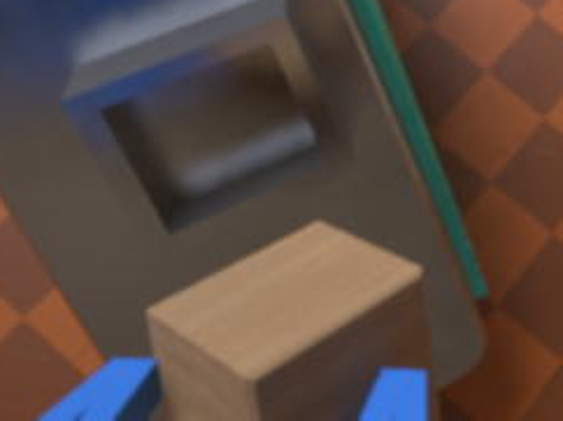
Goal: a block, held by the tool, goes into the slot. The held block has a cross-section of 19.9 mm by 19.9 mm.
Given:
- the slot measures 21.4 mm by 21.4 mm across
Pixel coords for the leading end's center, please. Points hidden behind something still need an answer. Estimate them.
(248, 337)

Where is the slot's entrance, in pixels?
(219, 138)

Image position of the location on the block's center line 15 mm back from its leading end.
(320, 382)

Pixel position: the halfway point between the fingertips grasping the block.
(273, 381)

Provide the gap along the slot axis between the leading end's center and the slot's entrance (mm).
27.2

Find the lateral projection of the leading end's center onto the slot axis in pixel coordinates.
(209, 253)

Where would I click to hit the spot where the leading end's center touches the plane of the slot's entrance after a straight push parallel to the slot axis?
(252, 211)

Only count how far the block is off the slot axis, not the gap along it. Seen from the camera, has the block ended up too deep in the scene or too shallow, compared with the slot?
Too deep

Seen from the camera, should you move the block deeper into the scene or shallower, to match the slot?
Shallower

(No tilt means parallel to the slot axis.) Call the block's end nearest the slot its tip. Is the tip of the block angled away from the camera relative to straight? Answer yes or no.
yes

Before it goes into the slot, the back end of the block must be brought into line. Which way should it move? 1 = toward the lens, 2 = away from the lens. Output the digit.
2

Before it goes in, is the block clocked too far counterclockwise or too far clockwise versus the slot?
clockwise

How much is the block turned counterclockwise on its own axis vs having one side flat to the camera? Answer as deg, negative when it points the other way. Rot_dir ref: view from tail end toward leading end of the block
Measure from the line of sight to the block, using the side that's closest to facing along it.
-33.8

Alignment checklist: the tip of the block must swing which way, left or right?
right

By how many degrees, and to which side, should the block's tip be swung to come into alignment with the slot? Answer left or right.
27.7 degrees, right

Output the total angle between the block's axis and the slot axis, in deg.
29.9
